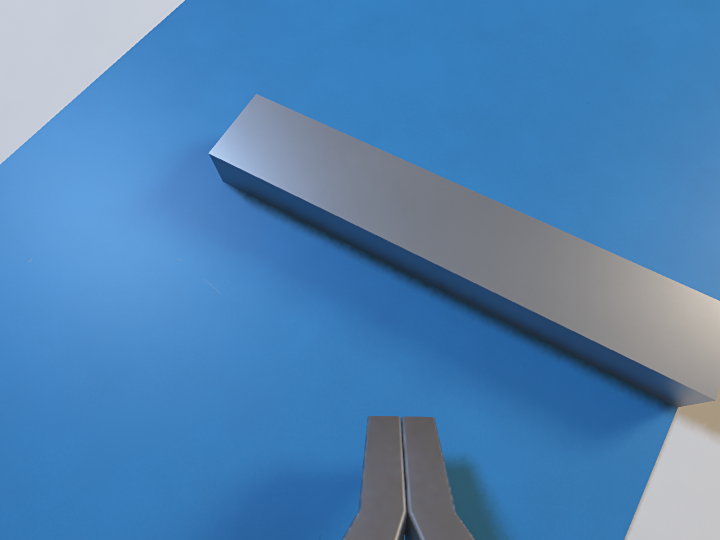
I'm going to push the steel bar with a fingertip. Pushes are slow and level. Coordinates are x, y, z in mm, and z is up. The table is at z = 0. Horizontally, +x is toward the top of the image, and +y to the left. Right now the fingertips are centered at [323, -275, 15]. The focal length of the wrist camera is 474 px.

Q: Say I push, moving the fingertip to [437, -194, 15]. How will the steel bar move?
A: It slides along with almost no turn.

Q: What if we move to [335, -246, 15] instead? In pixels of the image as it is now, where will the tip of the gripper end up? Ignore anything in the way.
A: [305, 392]

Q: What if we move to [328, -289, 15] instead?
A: [448, 416]

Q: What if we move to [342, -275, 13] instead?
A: [398, 371]

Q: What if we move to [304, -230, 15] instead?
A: [243, 505]

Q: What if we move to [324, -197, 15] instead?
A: [138, 428]

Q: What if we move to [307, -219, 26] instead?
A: [191, 494]
